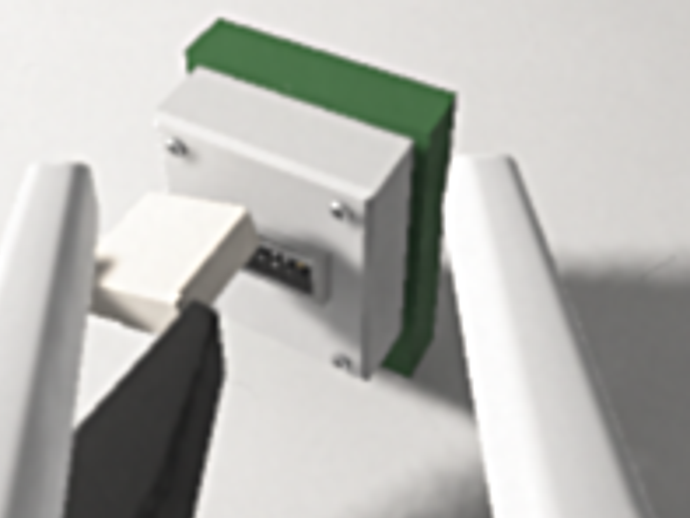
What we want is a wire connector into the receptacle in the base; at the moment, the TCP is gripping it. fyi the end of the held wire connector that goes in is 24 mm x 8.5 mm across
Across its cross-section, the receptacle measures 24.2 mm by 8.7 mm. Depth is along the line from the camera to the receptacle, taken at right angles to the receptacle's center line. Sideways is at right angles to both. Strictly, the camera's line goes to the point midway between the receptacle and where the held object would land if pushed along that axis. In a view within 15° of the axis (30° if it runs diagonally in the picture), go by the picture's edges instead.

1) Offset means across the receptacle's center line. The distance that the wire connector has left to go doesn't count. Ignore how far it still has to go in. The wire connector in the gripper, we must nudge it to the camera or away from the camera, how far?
Away from the camera, 4.1 mm.

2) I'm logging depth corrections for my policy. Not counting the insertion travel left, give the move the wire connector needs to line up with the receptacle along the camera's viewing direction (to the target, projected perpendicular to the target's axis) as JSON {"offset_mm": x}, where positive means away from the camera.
{"offset_mm": 4.1}

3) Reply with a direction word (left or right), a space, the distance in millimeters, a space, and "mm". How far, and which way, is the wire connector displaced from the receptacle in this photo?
left 12.5 mm

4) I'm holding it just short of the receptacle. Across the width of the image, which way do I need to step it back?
To the right.

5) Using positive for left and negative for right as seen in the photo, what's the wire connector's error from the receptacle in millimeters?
+12.5 mm

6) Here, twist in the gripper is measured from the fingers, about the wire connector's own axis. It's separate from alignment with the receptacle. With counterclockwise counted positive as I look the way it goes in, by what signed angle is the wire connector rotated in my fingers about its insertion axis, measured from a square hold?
16°

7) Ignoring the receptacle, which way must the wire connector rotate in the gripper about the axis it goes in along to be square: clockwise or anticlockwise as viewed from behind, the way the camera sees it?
clockwise

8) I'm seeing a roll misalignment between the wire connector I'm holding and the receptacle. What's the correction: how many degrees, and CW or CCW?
16° CW

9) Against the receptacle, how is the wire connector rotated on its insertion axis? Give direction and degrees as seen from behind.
Anticlockwise 16°
